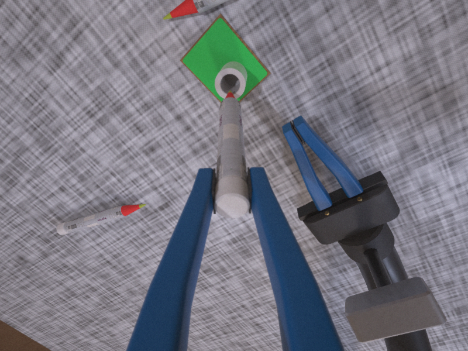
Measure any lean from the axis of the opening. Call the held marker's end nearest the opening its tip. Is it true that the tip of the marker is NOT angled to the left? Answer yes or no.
no
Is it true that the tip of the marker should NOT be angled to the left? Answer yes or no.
yes
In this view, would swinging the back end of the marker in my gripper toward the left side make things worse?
No
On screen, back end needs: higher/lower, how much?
Higher, 8°
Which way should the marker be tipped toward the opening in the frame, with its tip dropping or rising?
dropping
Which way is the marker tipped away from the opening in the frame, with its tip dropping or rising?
rising
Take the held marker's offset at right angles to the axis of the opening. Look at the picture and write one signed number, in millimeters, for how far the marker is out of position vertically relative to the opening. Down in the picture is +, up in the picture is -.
+5.9 mm
